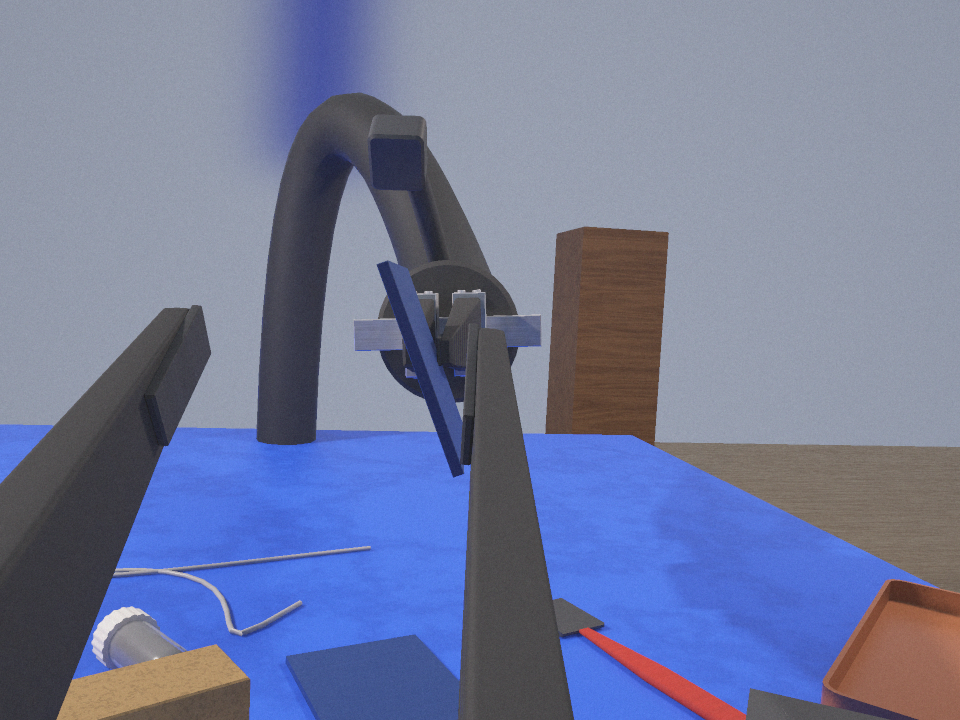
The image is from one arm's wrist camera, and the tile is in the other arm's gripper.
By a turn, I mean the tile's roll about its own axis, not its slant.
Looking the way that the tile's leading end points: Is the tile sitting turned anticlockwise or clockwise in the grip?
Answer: Clockwise
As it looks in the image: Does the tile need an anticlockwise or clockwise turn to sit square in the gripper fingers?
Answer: Clockwise
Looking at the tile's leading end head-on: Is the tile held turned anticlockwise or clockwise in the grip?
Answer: Anticlockwise
